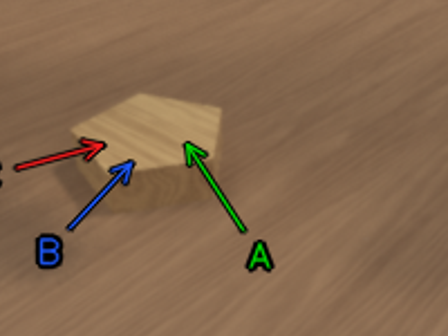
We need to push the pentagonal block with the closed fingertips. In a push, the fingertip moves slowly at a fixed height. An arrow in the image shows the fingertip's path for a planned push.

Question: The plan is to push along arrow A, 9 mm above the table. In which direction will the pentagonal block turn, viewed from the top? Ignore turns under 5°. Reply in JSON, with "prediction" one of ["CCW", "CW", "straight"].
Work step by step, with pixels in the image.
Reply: The push goes from (243, 230) to (187, 144).
In the image, it goes mostly up.
The center of mass is at (152, 149).
The push's line passes right of the center of mass.
Pushing up, right of the center of mass, turns it counterclockwise.
Answer: {"prediction": "CCW"}
